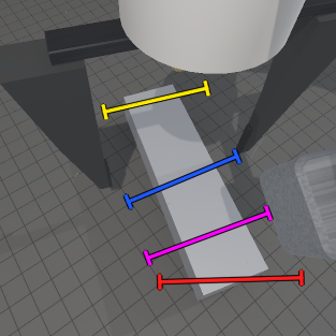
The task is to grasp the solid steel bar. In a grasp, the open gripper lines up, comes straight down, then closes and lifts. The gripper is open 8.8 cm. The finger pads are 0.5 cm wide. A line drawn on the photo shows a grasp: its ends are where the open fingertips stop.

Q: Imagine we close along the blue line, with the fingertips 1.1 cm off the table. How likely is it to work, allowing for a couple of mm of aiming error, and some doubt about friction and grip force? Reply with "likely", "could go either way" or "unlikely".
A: likely
